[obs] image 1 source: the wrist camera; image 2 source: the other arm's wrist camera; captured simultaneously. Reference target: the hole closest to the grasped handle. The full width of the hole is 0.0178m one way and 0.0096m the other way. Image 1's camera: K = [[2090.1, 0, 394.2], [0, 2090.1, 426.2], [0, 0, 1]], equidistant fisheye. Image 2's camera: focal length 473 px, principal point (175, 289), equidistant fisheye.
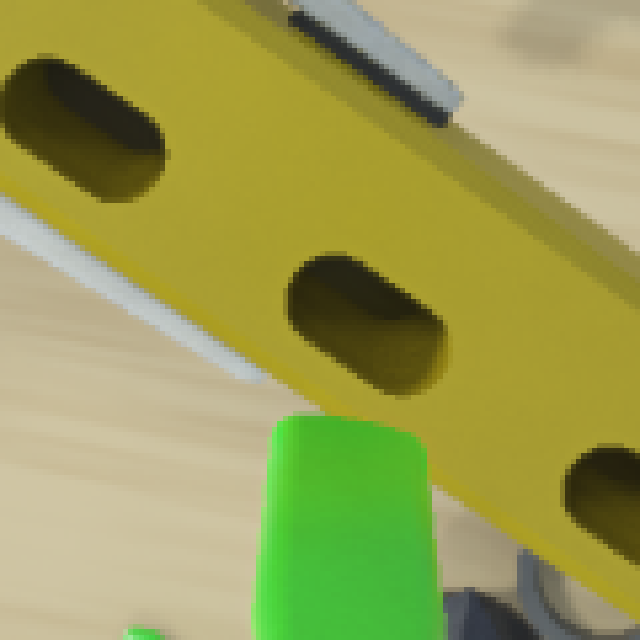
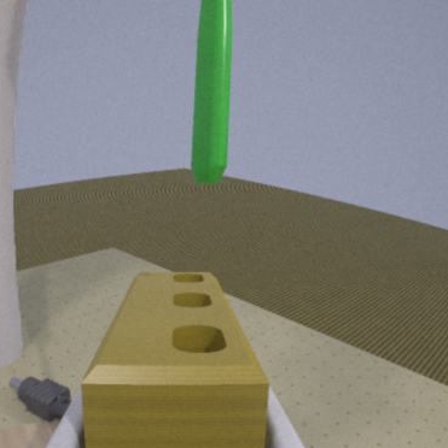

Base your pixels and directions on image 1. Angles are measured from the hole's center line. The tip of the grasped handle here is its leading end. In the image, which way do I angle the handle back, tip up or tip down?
Tip down
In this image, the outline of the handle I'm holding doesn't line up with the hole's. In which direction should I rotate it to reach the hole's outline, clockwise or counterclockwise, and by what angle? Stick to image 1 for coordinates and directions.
Clockwise, 25°.
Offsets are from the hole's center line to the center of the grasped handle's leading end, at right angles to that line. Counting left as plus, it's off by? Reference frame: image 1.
2.3 mm
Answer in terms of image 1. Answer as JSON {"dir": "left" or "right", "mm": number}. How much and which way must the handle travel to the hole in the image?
{"dir": "right", "mm": 2.3}
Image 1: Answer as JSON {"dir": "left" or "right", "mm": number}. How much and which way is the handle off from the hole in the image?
{"dir": "left", "mm": 2.3}
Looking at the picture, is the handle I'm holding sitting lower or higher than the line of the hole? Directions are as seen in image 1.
lower
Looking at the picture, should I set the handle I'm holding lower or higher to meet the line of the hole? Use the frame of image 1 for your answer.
higher
